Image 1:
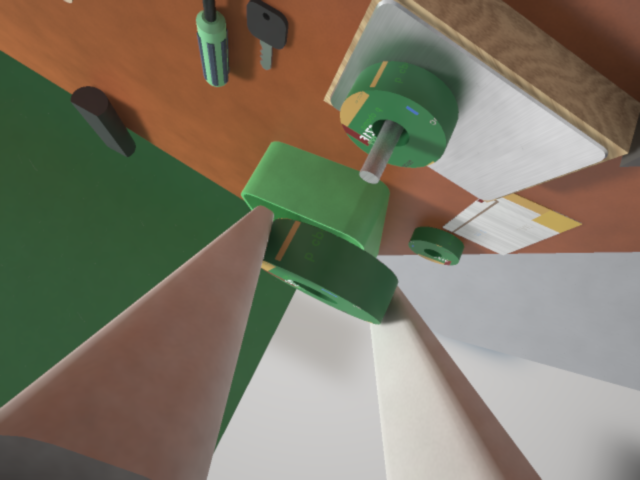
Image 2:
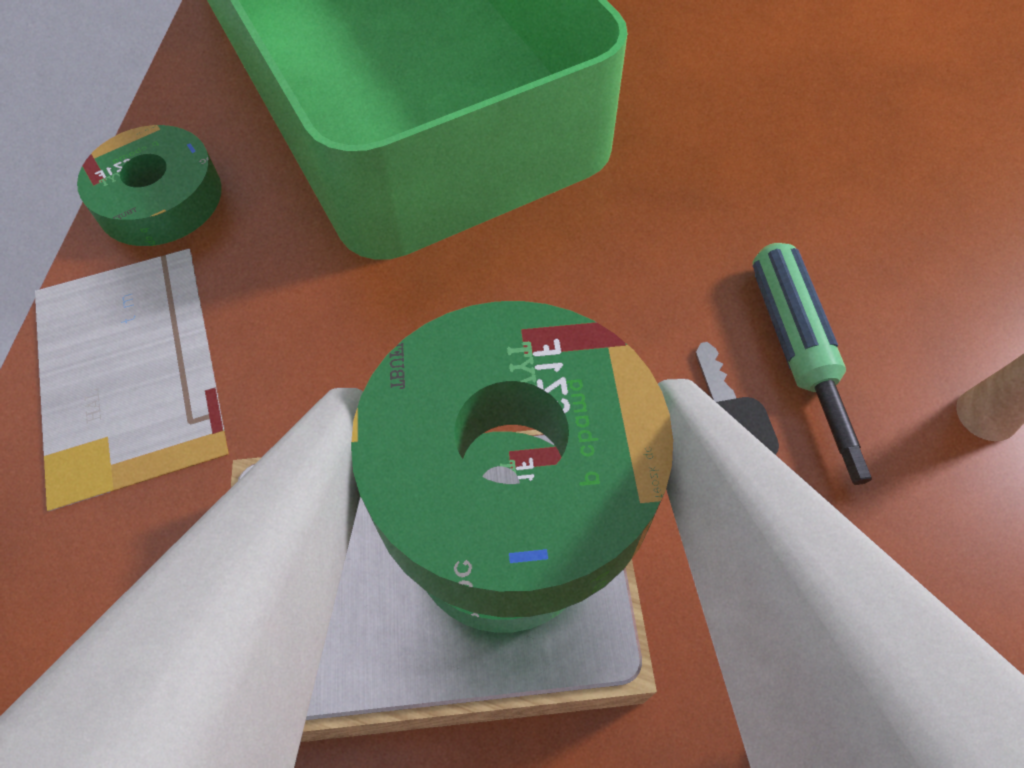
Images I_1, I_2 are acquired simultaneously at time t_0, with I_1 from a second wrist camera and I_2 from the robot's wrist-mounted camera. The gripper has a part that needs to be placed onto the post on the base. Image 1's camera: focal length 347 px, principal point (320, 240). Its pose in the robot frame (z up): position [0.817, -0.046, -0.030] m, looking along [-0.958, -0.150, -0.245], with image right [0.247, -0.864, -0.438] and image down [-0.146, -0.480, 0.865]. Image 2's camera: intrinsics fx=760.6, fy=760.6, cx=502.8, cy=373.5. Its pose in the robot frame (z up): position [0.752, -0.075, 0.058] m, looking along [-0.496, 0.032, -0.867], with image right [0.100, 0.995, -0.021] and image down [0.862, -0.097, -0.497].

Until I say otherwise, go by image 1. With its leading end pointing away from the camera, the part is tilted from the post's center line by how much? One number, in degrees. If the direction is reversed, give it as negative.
-1
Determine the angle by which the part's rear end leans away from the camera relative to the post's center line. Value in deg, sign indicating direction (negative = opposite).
1
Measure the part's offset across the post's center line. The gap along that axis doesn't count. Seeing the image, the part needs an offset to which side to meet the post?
The left
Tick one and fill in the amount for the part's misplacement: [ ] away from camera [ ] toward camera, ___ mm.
Toward camera, 12.9 mm
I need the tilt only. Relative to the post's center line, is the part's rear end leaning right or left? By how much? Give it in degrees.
0°
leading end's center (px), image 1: (334, 253)
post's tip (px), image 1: (368, 177)
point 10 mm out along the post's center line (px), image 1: (358, 198)
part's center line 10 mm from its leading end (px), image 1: (321, 280)
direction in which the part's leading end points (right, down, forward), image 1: [0.45, -0.87, 0.23]
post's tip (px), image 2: (499, 484)
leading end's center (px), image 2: (512, 470)
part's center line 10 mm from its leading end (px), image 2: (511, 444)
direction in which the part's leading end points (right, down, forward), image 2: [0.02, 0.51, 0.86]
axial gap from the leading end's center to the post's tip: 37.9 mm
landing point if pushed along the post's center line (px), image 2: (514, 542)
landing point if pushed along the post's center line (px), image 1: (378, 164)
